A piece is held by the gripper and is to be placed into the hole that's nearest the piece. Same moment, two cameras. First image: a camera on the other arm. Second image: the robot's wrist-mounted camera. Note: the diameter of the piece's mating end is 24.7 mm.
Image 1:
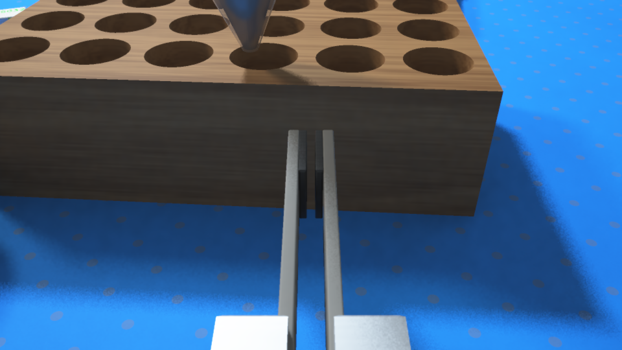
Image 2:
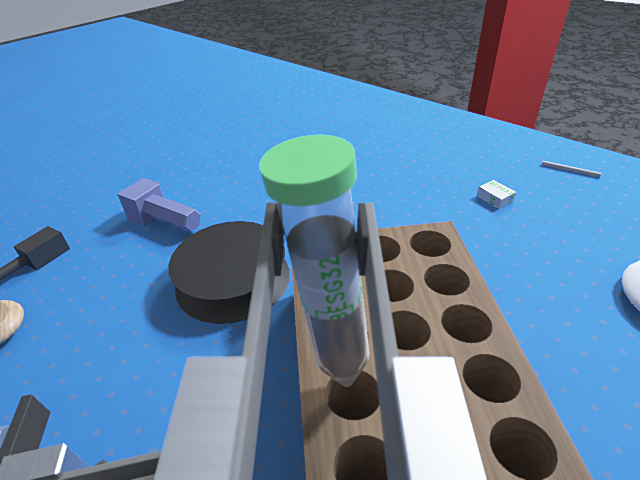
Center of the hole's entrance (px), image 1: (263, 55)
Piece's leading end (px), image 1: (250, 48)
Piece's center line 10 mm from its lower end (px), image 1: (247, 24)
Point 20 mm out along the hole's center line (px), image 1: (261, 5)
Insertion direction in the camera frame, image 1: [0.00, 0.81, 0.58]
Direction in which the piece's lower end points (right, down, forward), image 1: [0.02, 0.76, 0.65]
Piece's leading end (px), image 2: (346, 381)
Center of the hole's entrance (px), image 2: (353, 393)
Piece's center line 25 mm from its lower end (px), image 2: (341, 350)
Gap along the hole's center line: 4 mm
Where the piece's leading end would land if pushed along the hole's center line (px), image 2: (347, 385)
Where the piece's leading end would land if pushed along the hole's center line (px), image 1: (251, 57)
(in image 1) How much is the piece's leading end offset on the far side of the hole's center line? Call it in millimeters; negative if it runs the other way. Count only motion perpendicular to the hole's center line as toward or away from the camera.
-1
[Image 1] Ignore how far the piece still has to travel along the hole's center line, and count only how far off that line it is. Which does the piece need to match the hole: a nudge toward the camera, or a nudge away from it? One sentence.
It needs a nudge away from the camera.
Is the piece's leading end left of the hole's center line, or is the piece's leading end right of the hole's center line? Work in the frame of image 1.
Left
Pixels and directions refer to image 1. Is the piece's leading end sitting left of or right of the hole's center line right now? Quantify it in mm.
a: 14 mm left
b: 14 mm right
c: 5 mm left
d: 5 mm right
c
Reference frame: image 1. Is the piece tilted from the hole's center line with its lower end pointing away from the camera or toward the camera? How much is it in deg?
5° away
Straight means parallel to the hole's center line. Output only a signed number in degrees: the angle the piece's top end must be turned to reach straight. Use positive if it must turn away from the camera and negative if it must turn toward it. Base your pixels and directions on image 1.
5
